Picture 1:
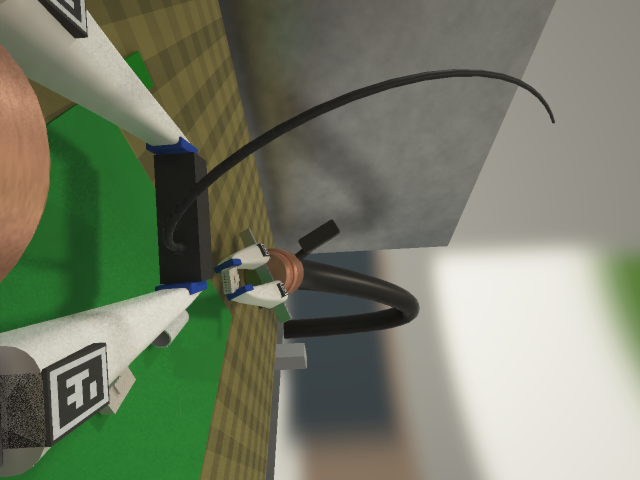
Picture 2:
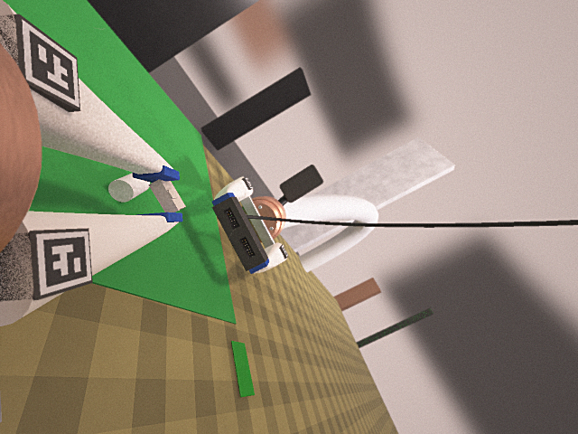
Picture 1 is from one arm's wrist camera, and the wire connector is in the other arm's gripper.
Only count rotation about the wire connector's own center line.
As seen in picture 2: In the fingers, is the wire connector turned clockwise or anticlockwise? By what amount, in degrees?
Anticlockwise, 23°
